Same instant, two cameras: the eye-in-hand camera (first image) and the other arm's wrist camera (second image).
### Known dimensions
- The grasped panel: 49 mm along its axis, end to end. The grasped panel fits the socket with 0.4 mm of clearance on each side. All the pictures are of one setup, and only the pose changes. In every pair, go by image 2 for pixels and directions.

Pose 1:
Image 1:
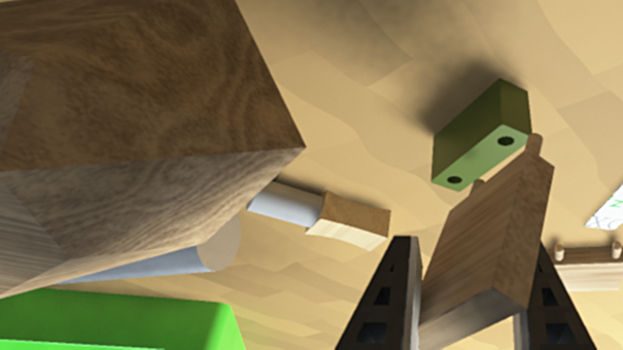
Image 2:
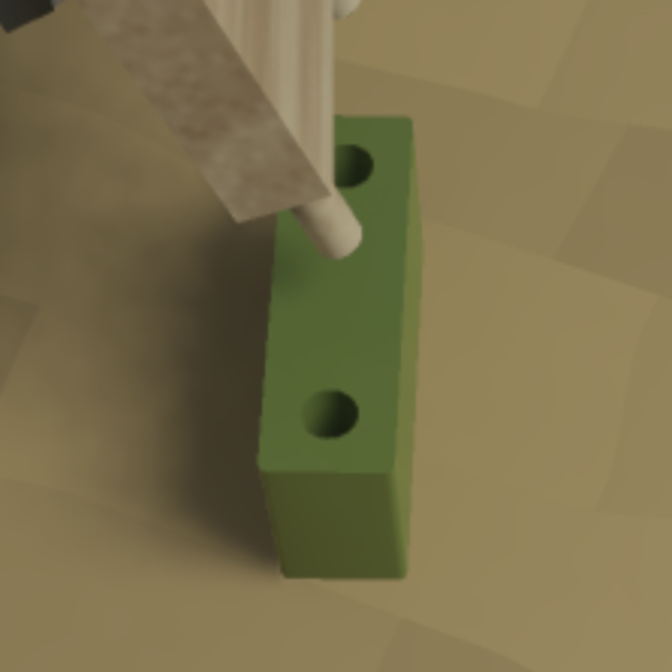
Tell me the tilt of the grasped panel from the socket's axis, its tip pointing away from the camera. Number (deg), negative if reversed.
-3

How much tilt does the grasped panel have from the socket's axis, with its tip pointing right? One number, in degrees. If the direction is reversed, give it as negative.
19

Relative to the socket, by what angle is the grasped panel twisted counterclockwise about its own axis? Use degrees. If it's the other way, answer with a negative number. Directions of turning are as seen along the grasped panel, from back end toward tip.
3

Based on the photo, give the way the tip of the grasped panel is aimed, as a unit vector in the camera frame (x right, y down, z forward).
[0.35, 0.37, 0.86]

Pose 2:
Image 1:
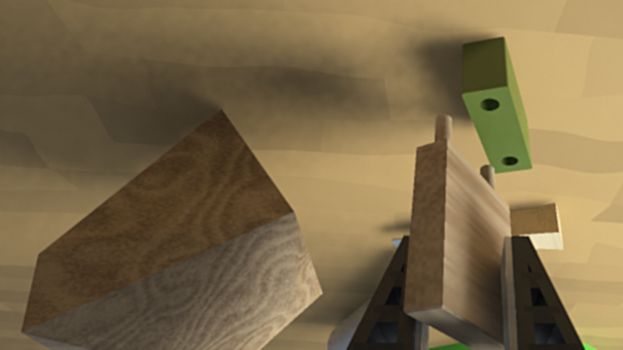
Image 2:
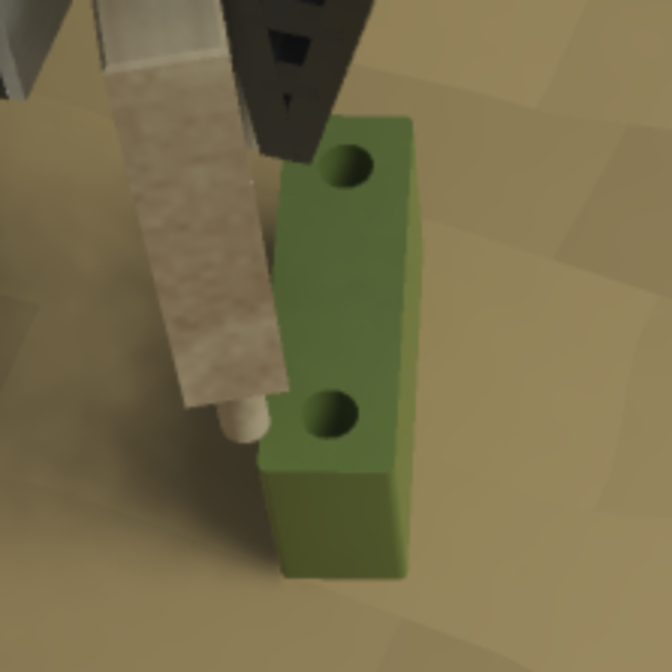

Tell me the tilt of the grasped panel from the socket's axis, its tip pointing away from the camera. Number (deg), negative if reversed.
0

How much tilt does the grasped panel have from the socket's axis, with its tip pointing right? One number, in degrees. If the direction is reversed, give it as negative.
0

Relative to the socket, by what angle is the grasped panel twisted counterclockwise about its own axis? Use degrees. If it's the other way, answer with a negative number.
12

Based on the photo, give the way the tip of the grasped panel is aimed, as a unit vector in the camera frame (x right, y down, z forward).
[0.01, 0.39, 0.92]

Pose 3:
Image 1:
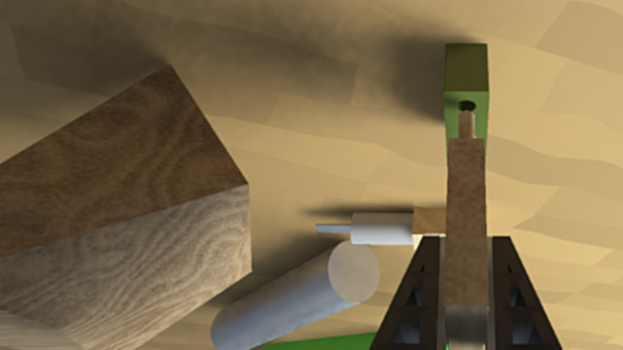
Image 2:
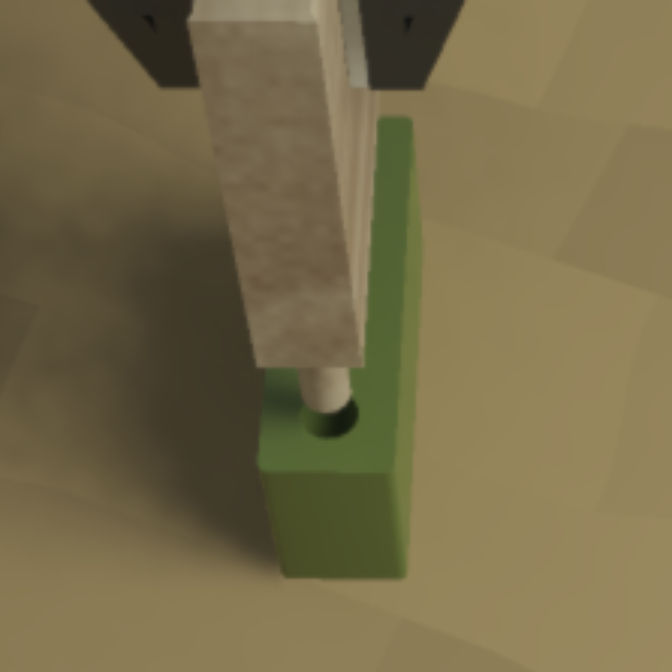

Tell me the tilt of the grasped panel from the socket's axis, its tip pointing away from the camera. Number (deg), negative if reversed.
0

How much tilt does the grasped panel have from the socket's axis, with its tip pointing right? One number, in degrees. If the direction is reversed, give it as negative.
0

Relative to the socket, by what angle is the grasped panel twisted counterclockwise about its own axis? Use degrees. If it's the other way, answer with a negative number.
0

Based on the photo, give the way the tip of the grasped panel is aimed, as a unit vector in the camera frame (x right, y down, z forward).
[0.02, 0.39, 0.92]

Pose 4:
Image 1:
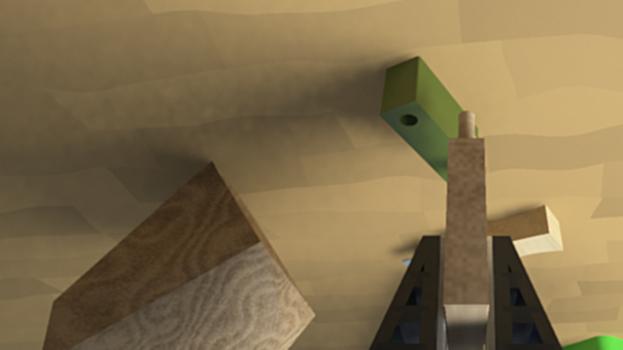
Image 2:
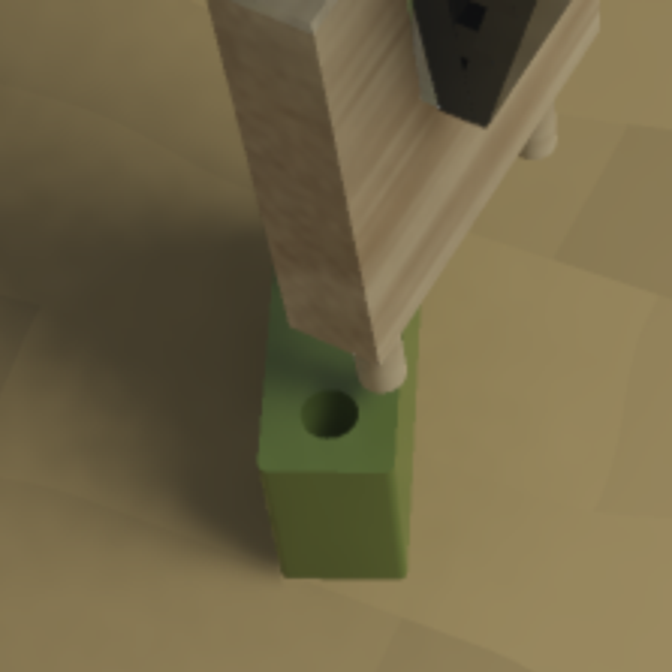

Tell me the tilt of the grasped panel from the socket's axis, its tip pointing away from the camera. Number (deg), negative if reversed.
2

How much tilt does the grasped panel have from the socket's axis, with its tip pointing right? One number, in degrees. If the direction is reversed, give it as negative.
3

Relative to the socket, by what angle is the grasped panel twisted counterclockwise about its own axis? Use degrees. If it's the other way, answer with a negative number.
-28

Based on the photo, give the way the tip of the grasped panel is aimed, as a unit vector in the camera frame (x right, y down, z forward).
[0.06, 0.36, 0.93]
